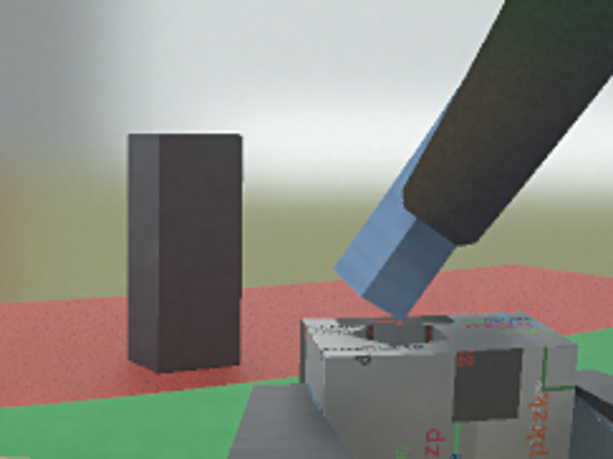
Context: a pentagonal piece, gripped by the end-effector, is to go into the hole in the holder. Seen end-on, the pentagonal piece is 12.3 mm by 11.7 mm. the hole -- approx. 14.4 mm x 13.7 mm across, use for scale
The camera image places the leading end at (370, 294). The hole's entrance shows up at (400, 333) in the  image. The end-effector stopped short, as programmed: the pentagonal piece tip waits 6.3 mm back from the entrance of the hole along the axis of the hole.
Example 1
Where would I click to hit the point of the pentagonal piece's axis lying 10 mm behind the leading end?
(412, 236)
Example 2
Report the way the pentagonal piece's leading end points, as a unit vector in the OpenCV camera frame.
[-0.54, 0.82, 0.17]
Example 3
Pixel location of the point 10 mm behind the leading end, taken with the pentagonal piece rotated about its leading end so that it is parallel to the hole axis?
(372, 223)
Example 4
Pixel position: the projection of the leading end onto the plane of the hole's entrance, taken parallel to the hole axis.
(368, 338)
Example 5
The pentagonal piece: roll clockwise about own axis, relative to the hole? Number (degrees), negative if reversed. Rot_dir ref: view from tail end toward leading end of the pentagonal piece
9
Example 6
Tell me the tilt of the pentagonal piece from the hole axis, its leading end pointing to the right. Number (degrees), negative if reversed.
-34
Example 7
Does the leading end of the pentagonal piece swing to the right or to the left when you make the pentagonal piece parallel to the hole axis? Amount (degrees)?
right, 34°
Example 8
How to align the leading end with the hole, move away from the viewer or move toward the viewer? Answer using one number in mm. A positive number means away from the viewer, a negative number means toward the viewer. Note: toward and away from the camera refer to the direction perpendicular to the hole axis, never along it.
3.0
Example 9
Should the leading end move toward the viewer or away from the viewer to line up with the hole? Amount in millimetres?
away, 3.0 mm
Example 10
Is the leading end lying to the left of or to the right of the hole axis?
left
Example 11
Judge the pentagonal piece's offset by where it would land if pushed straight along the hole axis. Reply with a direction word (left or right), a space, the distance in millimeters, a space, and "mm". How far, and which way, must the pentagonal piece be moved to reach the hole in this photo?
right 4.5 mm
